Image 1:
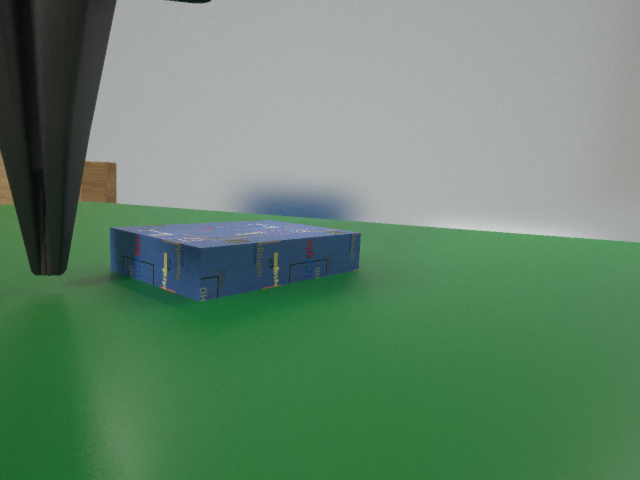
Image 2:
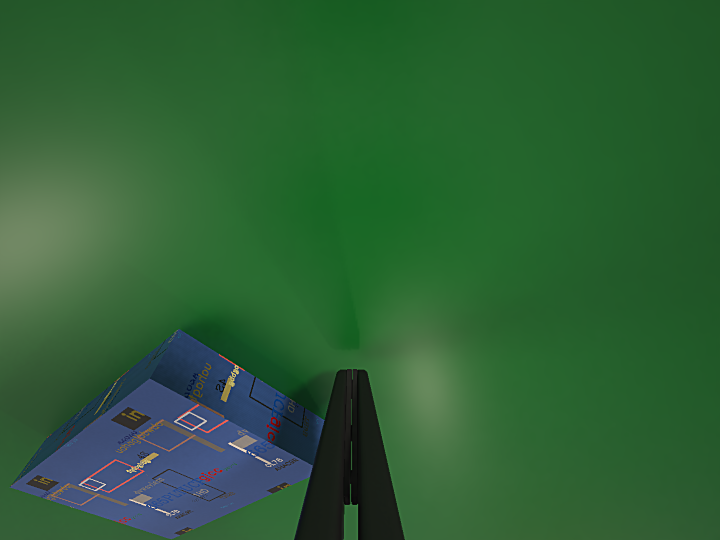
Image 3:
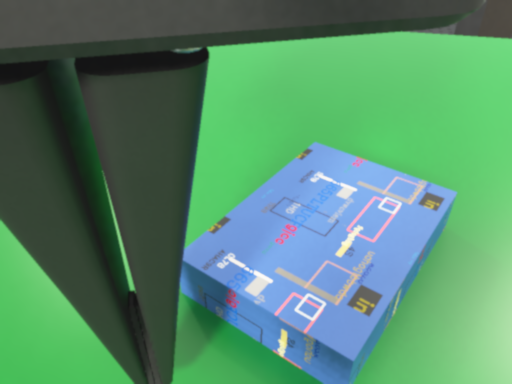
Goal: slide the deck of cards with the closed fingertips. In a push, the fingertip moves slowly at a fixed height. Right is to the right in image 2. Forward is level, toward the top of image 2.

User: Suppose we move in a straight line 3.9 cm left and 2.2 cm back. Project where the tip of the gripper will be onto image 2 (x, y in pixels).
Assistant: (248, 413)

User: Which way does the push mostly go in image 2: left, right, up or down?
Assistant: left

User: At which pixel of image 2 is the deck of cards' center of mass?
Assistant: (174, 453)

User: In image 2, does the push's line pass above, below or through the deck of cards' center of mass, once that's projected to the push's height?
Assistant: Through it

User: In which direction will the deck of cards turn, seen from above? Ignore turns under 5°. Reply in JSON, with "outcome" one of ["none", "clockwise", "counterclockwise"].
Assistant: {"outcome": "none"}

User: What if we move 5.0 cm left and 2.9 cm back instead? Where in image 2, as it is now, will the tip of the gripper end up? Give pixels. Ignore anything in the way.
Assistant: (224, 424)

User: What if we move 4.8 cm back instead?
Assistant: (353, 449)
